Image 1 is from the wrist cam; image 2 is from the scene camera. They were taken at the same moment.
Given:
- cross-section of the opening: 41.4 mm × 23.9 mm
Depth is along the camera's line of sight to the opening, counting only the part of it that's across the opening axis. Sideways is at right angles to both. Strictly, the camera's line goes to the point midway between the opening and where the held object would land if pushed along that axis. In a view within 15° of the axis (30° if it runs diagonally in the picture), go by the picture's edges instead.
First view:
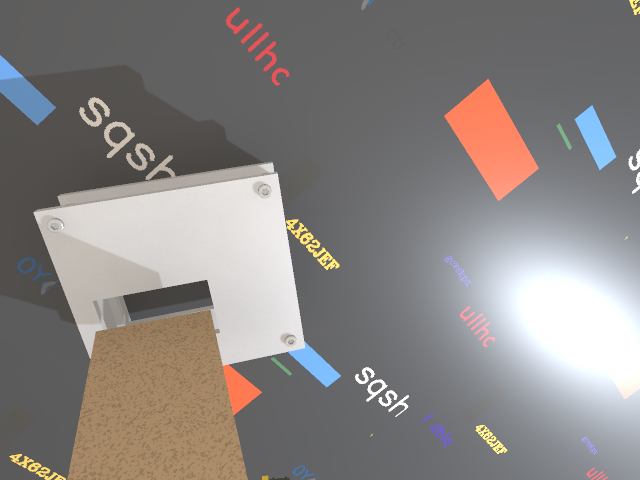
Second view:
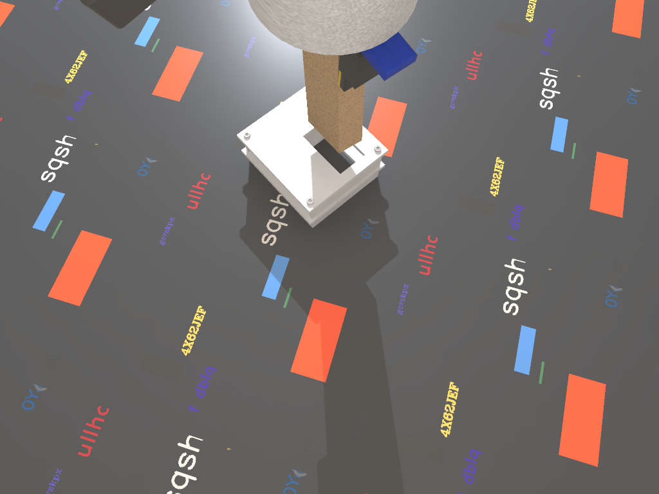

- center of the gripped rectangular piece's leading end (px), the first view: (159,343)
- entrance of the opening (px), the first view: (159,317)
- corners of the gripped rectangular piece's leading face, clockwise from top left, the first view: (95,331), (210,309), (216,353), (108,377)
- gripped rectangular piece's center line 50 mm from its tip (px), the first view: (163,461)
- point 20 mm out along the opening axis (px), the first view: (149,348)
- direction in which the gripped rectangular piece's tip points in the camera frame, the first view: [-0.34, -0.40, 0.85]
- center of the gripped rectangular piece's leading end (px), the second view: (334,130)
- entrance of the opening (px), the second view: (333,145)
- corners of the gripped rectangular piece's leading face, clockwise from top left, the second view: (308,121), (330,109), (361,140), (339,153)
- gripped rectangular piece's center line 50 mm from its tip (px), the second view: (333,73)
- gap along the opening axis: 14.2 mm
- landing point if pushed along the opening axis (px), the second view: (334,141)
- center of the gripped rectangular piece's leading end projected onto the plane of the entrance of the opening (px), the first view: (165,322)
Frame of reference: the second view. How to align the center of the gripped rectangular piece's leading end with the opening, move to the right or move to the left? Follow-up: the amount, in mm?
left, 0.5 mm
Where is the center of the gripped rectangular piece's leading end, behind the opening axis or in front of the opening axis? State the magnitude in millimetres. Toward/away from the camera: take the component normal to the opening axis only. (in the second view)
behind, 3.1 mm
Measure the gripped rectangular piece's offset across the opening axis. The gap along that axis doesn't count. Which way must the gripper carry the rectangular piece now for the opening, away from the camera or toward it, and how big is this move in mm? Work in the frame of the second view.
Toward the camera, 3.1 mm.
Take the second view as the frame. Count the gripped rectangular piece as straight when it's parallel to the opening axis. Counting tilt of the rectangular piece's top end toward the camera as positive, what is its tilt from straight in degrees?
-10°
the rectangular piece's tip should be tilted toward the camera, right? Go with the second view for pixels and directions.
no
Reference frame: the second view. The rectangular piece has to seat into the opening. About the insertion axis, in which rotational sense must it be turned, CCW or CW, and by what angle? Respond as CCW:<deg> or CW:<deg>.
CCW:6
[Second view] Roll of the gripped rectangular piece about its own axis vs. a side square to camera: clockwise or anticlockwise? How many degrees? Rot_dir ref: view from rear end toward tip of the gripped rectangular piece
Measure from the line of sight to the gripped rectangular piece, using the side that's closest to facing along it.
anticlockwise, 35°
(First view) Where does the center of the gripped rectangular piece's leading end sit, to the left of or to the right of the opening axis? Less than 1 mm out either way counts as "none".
right
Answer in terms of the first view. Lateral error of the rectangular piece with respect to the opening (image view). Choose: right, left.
Right
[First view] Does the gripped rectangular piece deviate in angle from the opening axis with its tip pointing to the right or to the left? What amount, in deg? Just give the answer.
left, 10°
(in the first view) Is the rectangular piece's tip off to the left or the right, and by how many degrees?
The left, 10°
